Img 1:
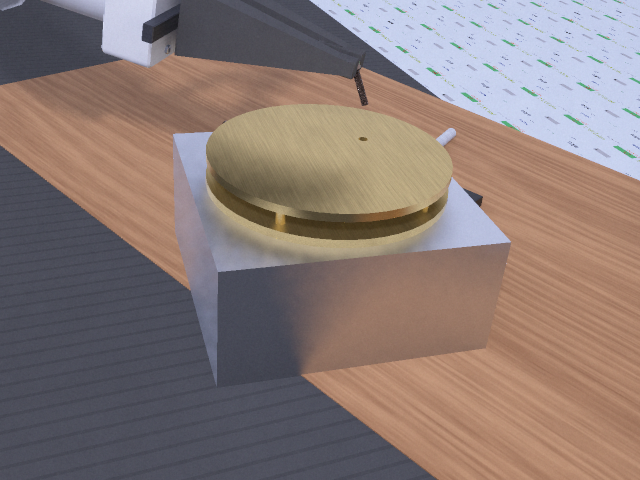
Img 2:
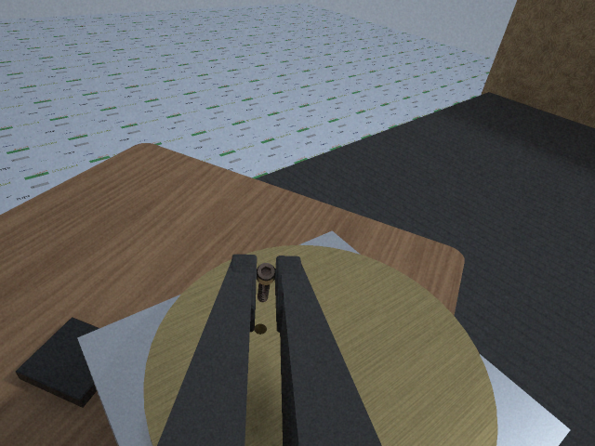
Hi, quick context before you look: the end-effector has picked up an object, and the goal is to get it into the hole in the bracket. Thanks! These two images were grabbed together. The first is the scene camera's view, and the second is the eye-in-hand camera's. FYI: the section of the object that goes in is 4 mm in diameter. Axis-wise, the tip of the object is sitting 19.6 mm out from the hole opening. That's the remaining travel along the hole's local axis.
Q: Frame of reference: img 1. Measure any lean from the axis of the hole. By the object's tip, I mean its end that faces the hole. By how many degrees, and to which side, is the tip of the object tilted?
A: 21.5° to the right

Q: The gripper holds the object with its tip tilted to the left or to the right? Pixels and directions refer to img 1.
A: The tip is tilted to the right.

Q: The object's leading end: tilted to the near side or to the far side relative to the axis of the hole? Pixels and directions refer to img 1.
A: Near side

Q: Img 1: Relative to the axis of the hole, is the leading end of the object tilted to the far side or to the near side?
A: Near side

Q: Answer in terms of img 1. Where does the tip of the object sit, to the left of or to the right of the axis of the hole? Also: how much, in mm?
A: 0.9 mm left

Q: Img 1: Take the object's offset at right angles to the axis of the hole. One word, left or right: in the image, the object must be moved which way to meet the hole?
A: right

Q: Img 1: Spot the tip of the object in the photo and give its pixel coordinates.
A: [365, 104]

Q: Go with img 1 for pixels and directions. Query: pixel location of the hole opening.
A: [363, 139]

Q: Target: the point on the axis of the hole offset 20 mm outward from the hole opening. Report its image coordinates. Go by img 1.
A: [367, 104]

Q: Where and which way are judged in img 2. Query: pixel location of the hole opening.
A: [260, 328]

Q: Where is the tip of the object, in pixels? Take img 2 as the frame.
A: [262, 297]

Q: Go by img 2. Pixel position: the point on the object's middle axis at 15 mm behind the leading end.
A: [264, 282]

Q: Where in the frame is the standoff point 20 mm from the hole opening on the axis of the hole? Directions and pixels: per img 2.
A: [262, 294]

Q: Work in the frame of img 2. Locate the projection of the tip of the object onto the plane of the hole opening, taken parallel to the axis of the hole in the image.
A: [260, 330]

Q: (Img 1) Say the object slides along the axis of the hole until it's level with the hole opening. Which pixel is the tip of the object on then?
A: [361, 138]

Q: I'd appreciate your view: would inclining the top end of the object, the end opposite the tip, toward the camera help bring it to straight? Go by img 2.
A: No

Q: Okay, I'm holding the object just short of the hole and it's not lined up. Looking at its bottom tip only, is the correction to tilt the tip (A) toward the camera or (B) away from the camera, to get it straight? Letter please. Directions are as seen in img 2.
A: A

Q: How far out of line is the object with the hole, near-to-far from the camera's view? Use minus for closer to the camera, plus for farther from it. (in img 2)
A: -1.0 mm

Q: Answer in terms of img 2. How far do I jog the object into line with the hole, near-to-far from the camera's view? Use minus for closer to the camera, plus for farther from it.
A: +1.0 mm
